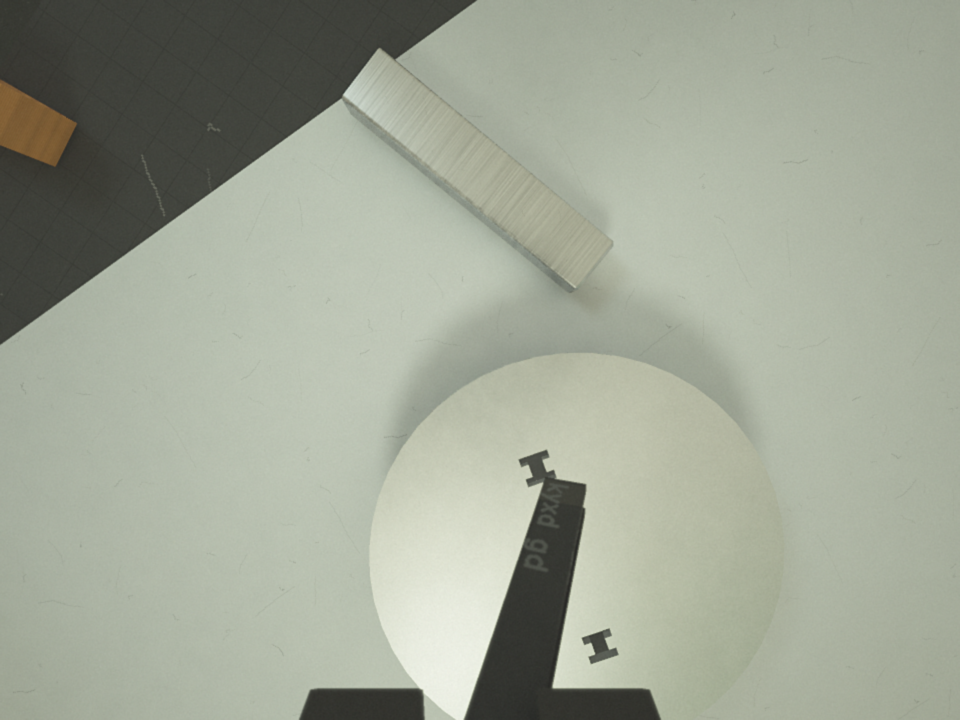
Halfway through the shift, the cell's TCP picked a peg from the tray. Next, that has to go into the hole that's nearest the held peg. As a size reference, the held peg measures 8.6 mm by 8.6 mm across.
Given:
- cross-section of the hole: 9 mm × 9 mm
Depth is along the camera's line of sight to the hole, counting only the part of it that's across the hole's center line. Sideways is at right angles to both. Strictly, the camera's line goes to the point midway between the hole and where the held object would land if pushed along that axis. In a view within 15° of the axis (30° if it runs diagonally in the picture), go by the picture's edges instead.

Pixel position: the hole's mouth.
(537, 468)
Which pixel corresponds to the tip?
(565, 494)
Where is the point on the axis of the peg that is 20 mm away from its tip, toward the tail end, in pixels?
(546, 570)
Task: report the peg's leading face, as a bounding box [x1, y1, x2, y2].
[548, 477, 584, 511]
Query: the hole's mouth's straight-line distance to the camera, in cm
13.3 cm
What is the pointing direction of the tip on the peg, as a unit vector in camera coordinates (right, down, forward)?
[0.34, -0.40, 0.85]
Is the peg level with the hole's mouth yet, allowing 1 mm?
no
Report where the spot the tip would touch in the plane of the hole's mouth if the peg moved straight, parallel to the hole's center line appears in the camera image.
(542, 451)
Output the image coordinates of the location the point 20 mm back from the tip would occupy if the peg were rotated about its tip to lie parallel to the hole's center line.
(588, 538)
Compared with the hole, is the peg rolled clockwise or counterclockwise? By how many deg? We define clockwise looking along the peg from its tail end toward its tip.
19° clockwise
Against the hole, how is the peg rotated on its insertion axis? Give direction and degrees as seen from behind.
Clockwise 19°
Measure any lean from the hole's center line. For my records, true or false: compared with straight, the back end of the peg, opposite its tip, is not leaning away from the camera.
False
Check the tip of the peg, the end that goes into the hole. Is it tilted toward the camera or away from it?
Toward the camera
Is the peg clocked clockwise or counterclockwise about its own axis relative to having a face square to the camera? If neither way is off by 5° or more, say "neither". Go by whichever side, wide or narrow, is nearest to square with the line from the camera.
counterclockwise
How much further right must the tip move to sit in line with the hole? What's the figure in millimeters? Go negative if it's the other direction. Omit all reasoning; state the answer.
-3.5
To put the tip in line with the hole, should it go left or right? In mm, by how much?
3.5 mm left
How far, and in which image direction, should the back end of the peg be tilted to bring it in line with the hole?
27° to the right
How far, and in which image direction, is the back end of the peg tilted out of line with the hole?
27° to the left
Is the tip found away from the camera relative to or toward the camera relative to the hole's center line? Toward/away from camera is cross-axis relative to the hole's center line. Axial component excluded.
toward
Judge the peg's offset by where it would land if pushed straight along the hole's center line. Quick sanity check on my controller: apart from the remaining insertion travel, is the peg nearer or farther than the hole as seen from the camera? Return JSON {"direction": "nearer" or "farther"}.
{"direction": "nearer"}
